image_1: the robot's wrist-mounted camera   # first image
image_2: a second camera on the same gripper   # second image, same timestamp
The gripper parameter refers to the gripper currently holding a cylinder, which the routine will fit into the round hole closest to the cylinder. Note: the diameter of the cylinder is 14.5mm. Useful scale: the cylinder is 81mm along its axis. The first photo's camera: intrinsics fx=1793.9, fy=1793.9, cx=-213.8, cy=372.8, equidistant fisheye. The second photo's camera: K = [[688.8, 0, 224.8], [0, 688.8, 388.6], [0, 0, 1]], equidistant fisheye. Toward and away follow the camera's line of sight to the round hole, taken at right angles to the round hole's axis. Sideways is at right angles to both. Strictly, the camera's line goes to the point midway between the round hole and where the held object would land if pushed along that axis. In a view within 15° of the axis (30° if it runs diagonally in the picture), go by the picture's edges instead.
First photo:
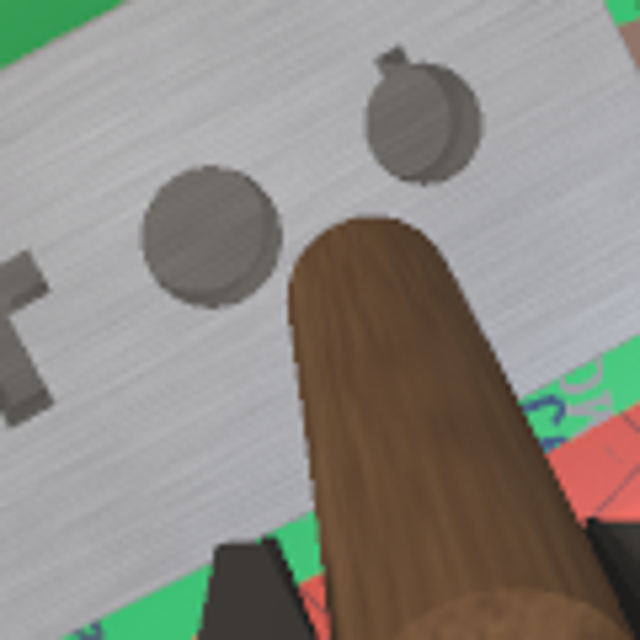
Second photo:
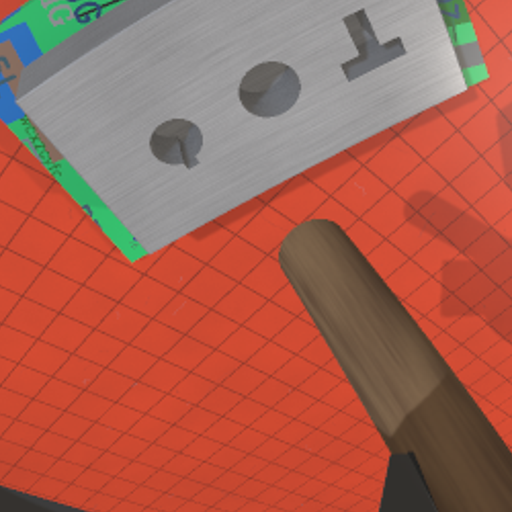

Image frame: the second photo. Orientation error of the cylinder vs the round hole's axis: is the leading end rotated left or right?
Left
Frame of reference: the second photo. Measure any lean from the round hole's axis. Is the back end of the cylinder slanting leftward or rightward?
It slants rightward.
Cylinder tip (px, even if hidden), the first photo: (369, 294)
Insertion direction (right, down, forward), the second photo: [-0.17, -0.75, 0.64]
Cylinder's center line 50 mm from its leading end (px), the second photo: (425, 416)
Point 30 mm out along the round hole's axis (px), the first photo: (238, 262)
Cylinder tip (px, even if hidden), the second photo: (309, 246)
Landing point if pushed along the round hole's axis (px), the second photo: (244, 96)
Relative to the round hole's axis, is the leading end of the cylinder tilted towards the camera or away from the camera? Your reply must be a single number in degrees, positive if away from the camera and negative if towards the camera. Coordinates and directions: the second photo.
5
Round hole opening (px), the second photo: (269, 90)
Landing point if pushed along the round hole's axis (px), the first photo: (269, 226)
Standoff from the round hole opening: 69 mm
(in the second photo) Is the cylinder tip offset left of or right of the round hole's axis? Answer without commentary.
Left
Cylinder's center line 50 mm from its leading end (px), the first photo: (435, 504)
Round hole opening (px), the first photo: (212, 237)
